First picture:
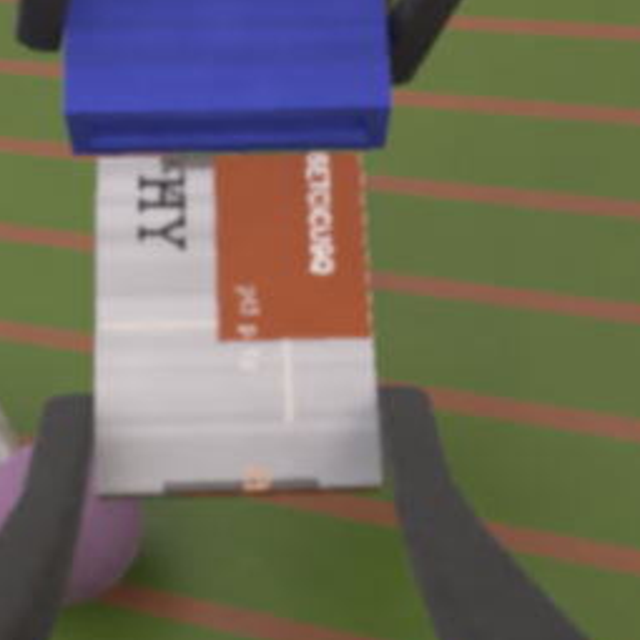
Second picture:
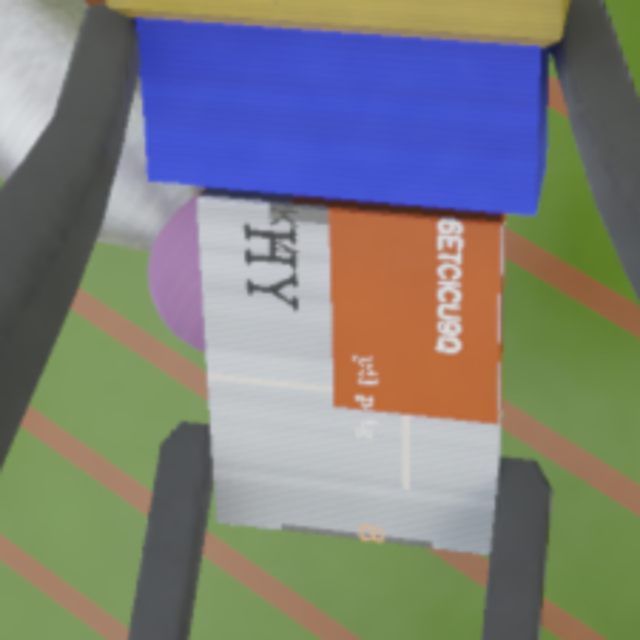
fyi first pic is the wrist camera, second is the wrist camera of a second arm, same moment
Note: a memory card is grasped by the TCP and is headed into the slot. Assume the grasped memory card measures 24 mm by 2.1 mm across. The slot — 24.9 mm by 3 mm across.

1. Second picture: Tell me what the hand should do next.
It's lined up and straight, so guide it straight in.
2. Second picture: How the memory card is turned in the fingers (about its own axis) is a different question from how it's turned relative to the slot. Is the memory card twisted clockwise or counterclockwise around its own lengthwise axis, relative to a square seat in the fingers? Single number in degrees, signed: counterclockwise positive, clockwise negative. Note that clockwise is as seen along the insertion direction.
0
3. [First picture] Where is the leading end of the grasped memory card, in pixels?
(229, 159)
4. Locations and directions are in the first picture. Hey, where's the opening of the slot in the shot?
(228, 131)
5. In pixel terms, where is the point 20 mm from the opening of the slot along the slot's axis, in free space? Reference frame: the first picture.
(234, 330)
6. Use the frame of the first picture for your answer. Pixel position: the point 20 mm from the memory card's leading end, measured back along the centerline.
(235, 361)
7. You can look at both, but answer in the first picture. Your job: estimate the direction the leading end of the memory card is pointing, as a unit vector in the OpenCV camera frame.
[-0.04, -0.93, 0.35]
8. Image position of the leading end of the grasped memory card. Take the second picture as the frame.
(350, 203)
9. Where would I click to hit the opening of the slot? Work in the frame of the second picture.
(348, 173)
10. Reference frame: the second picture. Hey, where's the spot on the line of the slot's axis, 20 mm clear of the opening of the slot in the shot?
(352, 389)
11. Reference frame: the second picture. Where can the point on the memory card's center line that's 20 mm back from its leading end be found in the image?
(354, 415)
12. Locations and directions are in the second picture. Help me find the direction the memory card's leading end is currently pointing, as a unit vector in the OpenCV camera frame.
[0.00, -0.92, -0.39]
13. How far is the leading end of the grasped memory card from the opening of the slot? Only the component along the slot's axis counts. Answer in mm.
3 mm
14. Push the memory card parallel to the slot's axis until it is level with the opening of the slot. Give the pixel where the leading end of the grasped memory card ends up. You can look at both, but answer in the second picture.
(349, 171)
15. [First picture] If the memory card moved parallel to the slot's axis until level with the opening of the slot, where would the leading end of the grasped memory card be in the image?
(229, 133)
